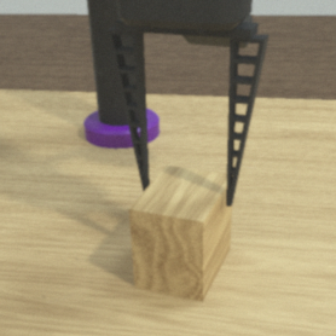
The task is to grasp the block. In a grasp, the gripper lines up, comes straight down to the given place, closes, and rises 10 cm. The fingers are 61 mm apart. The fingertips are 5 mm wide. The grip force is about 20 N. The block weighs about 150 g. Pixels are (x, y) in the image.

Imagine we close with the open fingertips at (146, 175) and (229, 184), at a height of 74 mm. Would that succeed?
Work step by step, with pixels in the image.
Way in: clear.
Between the pads: nothing. They close 7 mm short of it.
Answer: No.
